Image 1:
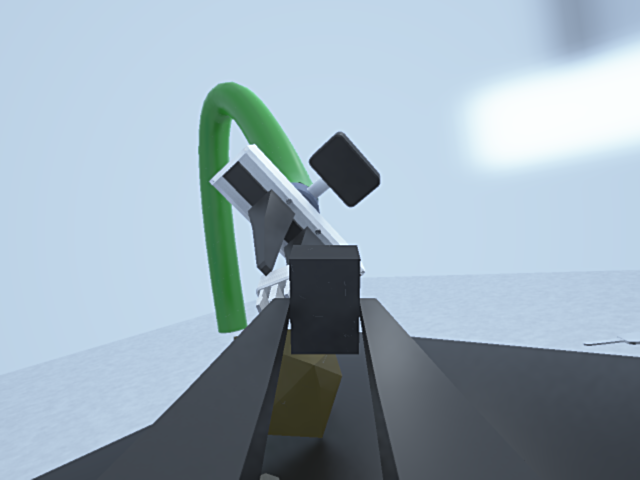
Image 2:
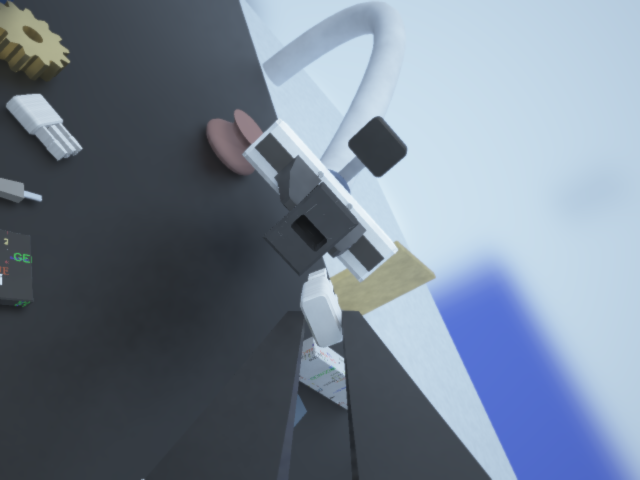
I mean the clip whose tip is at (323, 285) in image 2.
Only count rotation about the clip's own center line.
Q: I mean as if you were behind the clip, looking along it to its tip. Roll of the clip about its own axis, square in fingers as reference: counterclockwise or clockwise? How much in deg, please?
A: Counterclockwise, 21°
